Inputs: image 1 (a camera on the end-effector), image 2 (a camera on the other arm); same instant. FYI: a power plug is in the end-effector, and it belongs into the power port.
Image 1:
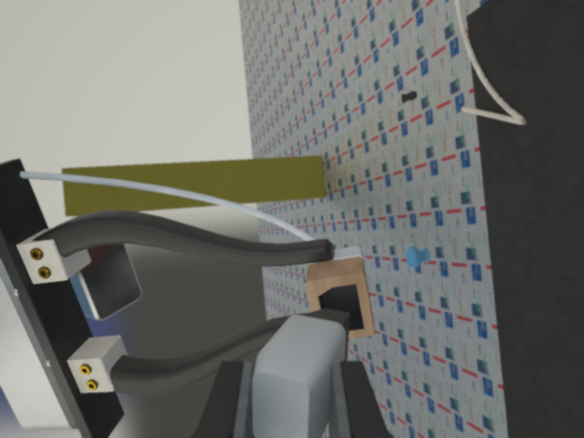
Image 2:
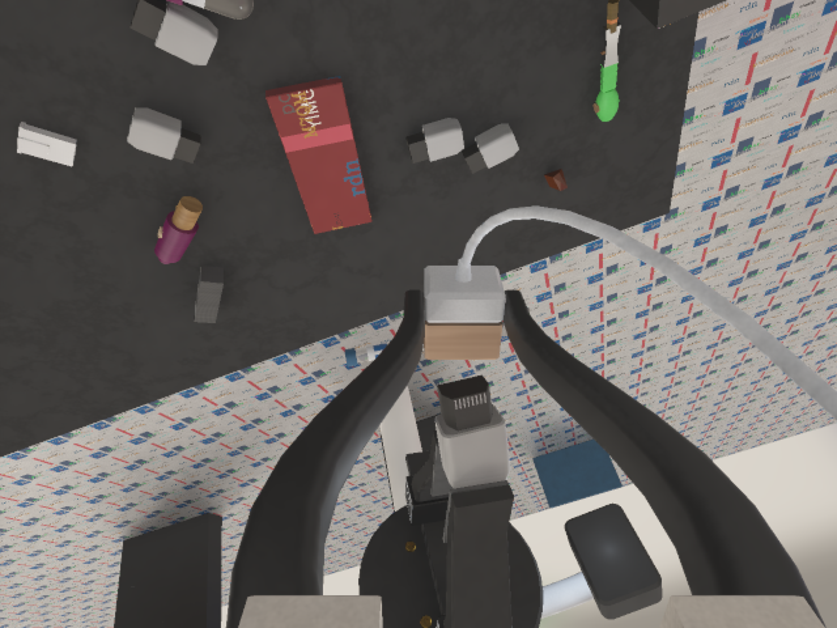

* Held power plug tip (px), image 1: (327, 334)
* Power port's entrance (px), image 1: (340, 309)
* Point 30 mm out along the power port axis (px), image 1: (342, 367)
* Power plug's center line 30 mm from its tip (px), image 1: (292, 391)
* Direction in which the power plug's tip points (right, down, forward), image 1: [0.35, -0.23, 0.91]
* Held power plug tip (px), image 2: (464, 387)
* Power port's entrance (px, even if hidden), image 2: (459, 341)
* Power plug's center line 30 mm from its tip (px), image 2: (474, 461)
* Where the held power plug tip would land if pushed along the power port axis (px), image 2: (467, 348)
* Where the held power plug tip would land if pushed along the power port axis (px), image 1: (328, 305)

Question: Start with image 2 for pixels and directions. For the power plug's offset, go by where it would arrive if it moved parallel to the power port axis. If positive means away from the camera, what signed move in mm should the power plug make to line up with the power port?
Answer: +3.5 mm

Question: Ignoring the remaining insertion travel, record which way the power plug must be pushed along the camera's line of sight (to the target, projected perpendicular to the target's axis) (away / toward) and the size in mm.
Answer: Away, 3.5 mm

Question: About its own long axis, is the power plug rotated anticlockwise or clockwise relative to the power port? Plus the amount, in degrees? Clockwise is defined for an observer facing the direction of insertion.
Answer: Clockwise, 12°

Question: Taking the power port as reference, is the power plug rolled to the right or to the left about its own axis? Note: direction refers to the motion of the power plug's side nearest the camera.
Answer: Right

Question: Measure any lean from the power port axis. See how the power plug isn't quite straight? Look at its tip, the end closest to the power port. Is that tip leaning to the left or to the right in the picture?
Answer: Left

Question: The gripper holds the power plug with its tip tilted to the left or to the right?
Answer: The tip is tilted to the left.

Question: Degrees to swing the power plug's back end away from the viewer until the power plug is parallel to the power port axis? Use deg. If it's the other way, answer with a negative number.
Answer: 13

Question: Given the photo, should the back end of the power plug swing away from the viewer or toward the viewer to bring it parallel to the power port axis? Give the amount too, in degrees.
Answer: Away, 13°

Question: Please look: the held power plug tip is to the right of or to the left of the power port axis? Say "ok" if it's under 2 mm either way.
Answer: Right

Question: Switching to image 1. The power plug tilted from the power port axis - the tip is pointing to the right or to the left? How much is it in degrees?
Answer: Right, 16°

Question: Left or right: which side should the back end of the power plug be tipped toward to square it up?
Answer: Right
